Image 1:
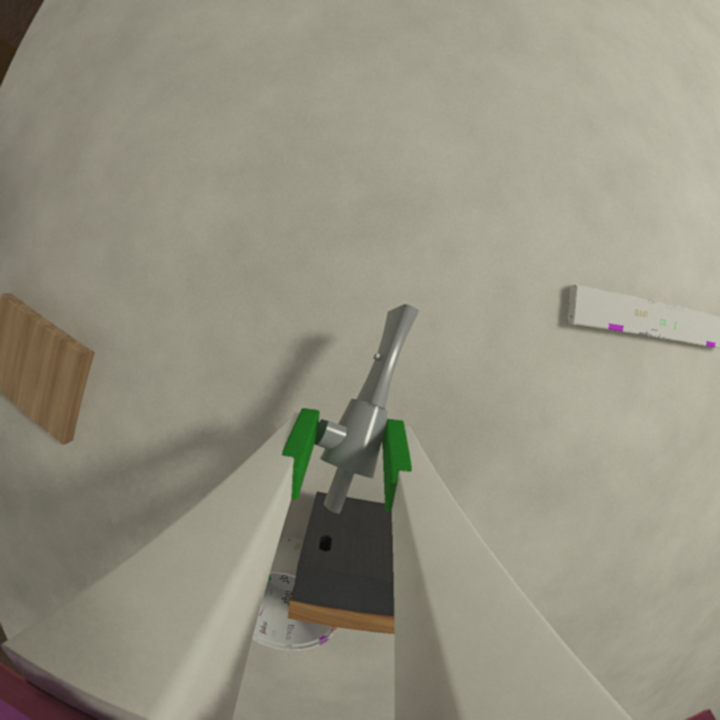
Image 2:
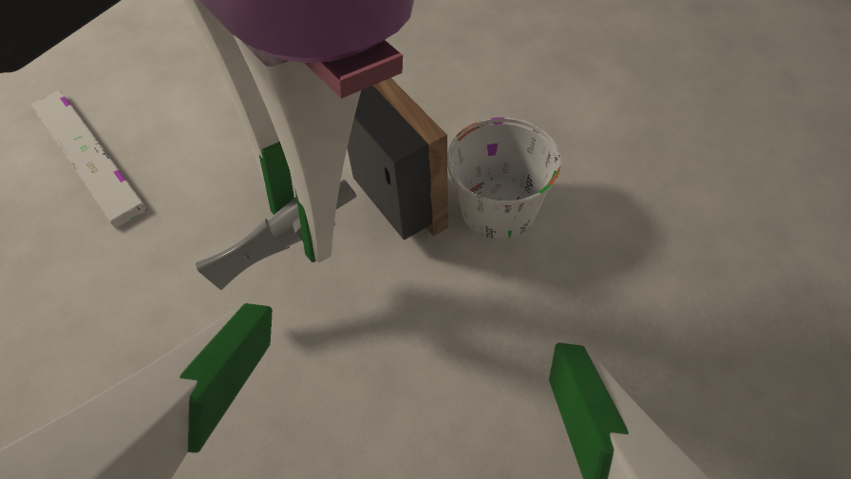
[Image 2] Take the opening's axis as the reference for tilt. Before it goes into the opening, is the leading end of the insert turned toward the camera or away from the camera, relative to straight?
toward
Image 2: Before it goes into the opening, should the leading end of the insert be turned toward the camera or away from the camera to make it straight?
away
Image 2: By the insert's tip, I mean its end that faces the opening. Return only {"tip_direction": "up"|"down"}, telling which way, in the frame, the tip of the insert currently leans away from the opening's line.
{"tip_direction": "up"}
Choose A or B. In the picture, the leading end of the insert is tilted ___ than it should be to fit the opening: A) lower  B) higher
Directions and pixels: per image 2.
B
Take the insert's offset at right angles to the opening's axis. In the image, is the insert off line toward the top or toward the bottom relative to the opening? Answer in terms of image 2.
Toward the top
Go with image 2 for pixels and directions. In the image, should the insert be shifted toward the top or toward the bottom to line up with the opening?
Toward the bottom
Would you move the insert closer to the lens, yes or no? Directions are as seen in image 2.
No
